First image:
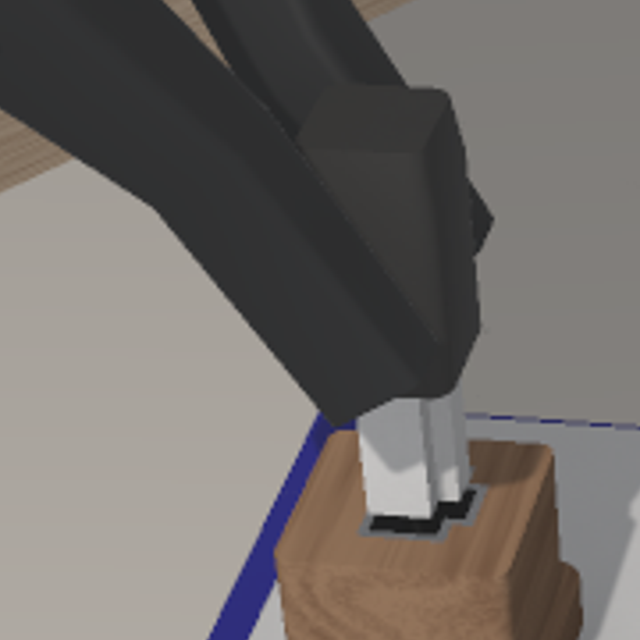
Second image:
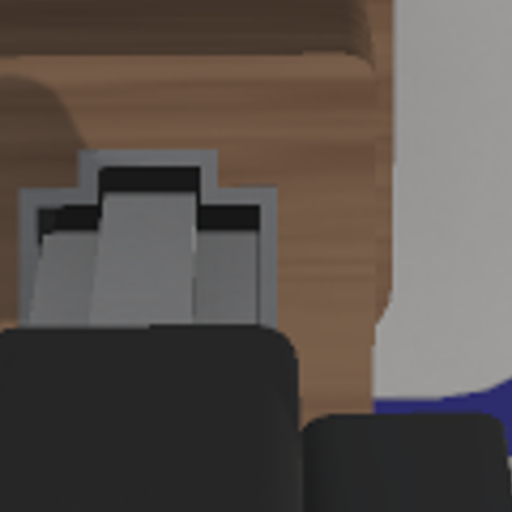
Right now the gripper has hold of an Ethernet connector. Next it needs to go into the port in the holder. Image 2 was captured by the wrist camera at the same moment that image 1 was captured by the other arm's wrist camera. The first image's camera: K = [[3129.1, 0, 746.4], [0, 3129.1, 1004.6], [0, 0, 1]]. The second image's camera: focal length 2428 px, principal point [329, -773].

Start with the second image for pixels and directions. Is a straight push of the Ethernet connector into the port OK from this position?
Yes. It's lined up and straight, so push it straight in.
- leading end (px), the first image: [413, 486]
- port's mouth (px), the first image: [416, 500]
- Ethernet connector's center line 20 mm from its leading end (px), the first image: [394, 314]
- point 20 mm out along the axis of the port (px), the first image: [399, 329]
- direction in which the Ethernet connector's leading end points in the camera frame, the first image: [0.02, 0.74, 0.67]
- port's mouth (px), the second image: [148, 267]
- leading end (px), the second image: [150, 287]
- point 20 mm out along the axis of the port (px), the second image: [131, 493]
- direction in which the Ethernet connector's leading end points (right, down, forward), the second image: [-0.03, -0.12, 0.99]
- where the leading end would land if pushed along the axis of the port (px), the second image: [151, 269]
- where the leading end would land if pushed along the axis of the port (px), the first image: [414, 501]
